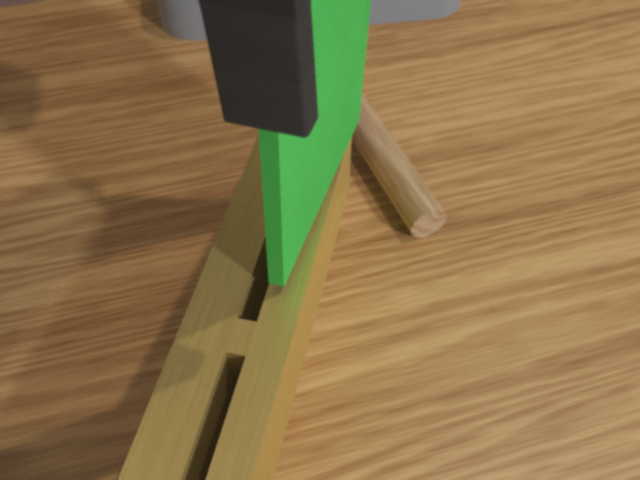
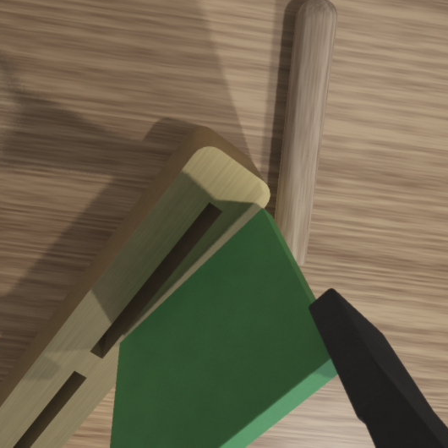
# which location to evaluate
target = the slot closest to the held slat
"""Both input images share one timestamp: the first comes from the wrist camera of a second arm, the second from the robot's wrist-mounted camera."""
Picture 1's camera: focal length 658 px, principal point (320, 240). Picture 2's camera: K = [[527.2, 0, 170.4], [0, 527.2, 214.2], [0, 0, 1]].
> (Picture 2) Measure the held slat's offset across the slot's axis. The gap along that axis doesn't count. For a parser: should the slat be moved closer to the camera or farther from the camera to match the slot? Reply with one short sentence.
It should be moved farther from the camera.

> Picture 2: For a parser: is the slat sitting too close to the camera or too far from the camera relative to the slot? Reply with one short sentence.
It is too close to the camera.

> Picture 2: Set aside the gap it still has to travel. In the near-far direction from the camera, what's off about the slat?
It's too near the camera.

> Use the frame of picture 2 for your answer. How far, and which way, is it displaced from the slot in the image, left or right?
13 mm right

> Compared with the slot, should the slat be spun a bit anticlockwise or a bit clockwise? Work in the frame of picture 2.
anticlockwise

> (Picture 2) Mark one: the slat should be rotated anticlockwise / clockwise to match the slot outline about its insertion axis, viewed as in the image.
anticlockwise

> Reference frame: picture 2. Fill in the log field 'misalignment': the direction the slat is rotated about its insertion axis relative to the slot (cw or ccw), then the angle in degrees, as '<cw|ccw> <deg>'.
cw 7

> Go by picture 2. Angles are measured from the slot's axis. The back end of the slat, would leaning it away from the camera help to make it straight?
No

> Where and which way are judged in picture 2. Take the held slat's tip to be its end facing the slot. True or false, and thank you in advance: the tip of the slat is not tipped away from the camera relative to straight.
True

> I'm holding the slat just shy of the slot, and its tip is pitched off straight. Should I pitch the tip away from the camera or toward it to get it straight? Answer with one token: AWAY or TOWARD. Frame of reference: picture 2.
AWAY
